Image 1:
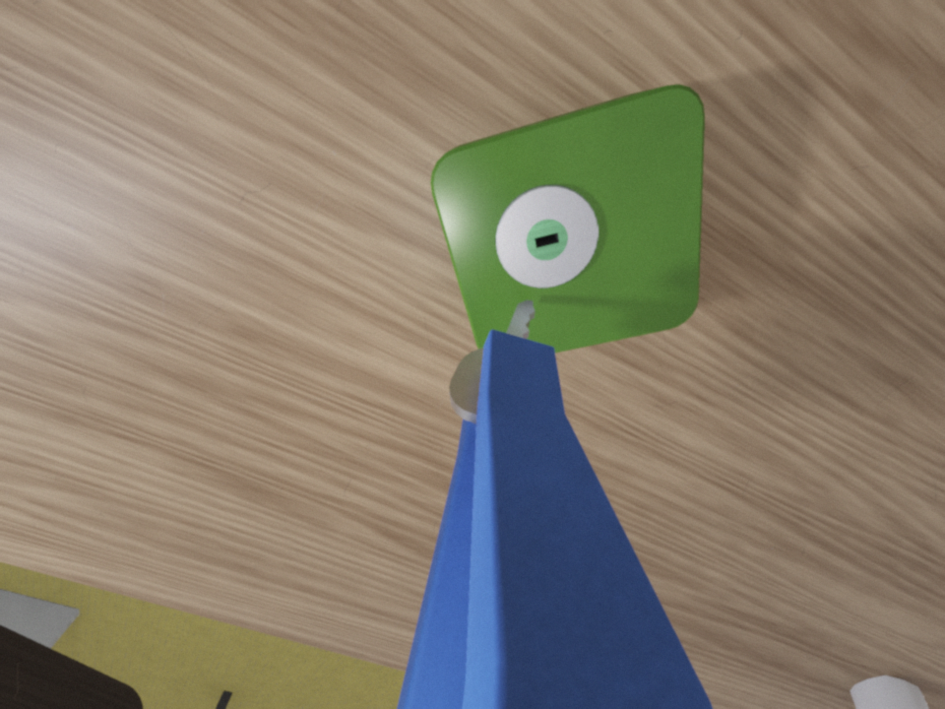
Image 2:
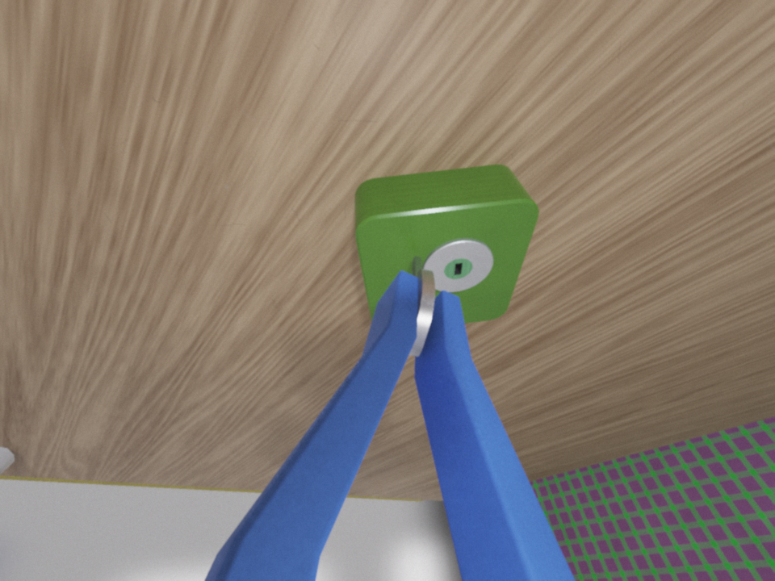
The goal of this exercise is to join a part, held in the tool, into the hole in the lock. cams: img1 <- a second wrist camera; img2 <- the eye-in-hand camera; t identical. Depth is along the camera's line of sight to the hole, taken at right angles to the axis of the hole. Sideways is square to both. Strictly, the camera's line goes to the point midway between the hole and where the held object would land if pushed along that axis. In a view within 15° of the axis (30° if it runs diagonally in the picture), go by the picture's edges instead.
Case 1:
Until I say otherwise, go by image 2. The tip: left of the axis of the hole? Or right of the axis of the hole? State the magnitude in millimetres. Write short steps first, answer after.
Tip at x=416, y=260, hole at x=458, y=269
Gap along the axis ≈ 1.1 mm
Pushed straight in, it lands at x=415, y=258
Its miss has a component of 38.2 px left
Scale that way ≈ 2.36 px/mm
Offset = 38.2 / 2.36 = 16.2 mm
Answer: 16.2 mm left

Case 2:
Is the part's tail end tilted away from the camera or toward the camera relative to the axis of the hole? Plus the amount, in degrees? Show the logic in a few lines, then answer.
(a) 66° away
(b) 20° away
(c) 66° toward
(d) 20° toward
If it were straight, the part would be seen about 44° from end-on
It's seen about 24° from end-on
Its tail end leans 44 - 24 = 20° toward the camera, so its tip points away from the camera
Answer: d

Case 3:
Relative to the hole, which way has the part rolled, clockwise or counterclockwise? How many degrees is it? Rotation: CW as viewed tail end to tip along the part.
15° clockwise

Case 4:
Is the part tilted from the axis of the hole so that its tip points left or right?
Right

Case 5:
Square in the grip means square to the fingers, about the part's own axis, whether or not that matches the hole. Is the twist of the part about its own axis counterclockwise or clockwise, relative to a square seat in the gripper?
Counterclockwise

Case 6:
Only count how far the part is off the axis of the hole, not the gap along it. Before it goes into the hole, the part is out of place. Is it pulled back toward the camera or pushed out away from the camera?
Pulled back
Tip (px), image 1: x=529, y=303
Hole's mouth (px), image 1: x=546, y=240
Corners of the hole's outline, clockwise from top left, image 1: x=534, y=238, x=557, y=232, x=559, y=242, x=536, y=248
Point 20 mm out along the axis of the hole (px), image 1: x=557, y=260
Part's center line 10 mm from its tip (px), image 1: x=523, y=321
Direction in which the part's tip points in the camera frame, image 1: [0.31, -0.63, 0.71]
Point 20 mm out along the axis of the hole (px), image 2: x=470, y=303
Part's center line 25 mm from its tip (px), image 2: x=417, y=290
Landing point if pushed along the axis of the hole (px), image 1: x=529, y=302

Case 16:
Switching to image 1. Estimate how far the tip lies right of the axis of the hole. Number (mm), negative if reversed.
-11.9

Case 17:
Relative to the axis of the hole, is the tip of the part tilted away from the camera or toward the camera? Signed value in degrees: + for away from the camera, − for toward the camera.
-4
